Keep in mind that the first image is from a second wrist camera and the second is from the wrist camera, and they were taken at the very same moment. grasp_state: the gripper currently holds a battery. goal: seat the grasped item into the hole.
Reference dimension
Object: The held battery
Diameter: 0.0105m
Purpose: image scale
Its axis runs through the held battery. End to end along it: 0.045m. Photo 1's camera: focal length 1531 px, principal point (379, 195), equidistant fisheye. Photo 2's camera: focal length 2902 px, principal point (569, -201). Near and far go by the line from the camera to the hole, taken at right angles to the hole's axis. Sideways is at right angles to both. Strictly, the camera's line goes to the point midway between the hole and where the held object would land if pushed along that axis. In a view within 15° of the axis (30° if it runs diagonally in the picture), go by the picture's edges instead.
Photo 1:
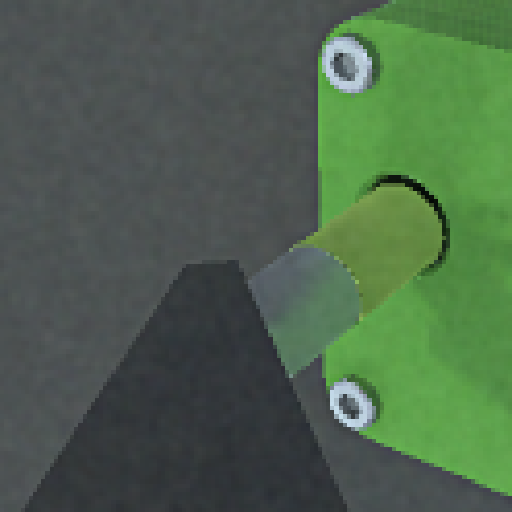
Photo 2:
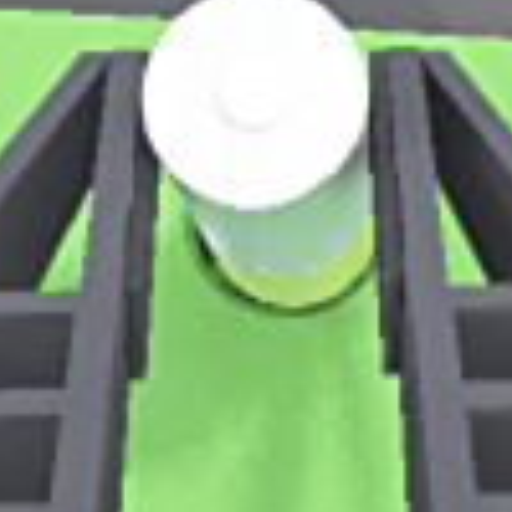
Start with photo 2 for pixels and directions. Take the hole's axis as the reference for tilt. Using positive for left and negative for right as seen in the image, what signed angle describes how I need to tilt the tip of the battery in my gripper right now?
2°

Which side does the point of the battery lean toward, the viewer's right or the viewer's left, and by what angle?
The viewer's right, 2°

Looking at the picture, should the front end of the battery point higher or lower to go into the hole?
lower

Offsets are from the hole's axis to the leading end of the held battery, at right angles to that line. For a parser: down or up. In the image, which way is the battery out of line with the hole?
down

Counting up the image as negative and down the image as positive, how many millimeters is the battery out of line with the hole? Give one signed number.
+0.7 mm

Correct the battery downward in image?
No
